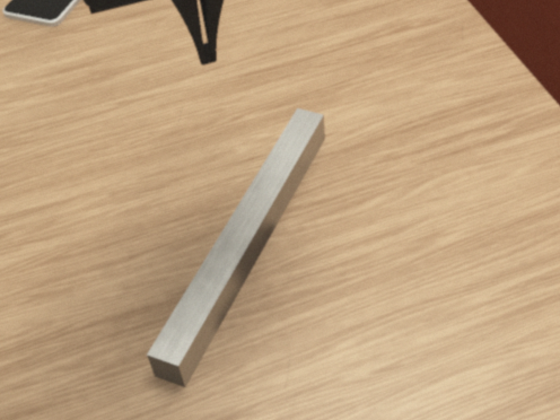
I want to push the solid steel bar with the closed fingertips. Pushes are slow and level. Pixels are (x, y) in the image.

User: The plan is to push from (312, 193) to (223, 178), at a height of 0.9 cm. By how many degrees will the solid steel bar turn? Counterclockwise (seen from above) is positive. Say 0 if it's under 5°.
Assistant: 27

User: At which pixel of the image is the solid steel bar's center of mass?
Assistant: (247, 233)

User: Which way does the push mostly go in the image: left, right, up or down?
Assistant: left
